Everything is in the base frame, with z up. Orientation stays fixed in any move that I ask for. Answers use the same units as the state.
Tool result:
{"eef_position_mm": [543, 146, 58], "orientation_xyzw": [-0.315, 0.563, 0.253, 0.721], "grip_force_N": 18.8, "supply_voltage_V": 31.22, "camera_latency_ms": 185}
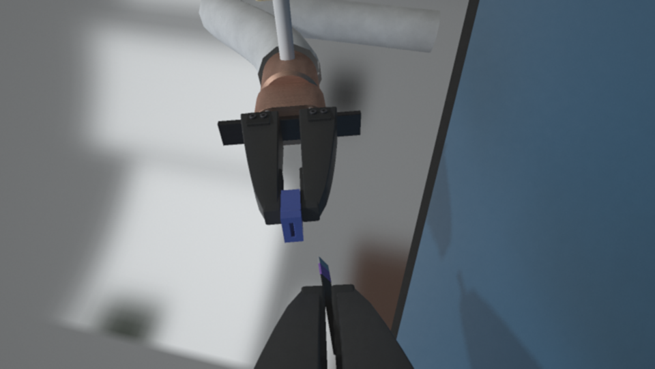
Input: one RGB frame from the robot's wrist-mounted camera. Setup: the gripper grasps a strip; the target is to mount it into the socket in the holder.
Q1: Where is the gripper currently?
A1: [543, 146, 58]
